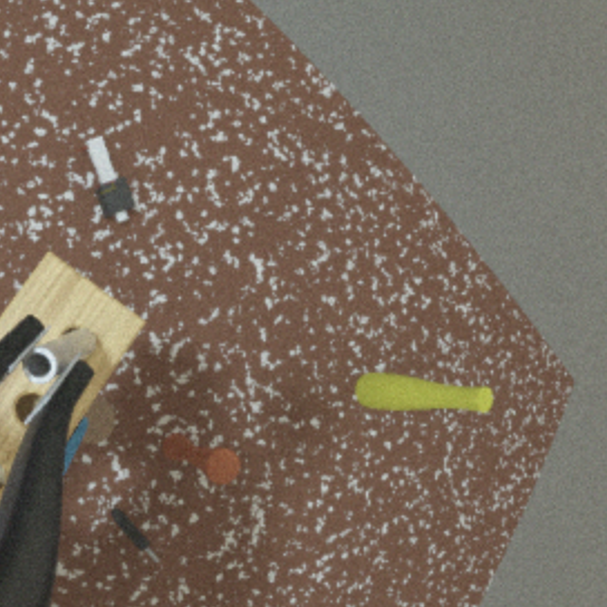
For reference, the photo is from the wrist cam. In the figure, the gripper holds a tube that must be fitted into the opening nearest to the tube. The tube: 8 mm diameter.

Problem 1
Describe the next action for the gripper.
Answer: Tilt the tube's tail end 15° right and 13° toward the top of the picture, pivoting on its tip. Shift the tube 1.7 mm left. Then push it straight in.
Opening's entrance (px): (76, 343)
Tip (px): (83, 341)
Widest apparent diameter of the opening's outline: 34 px
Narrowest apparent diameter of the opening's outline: 33 px
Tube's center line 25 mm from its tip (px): (64, 351)
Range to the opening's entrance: 18.5 cm
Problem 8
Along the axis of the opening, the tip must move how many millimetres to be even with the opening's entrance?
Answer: Can't tell exactly from nearly end-on: about 0 to 11 mm. A look from the side would help.
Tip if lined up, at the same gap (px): (77, 342)
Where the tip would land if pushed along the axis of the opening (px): (82, 343)
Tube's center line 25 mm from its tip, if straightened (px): (90, 330)
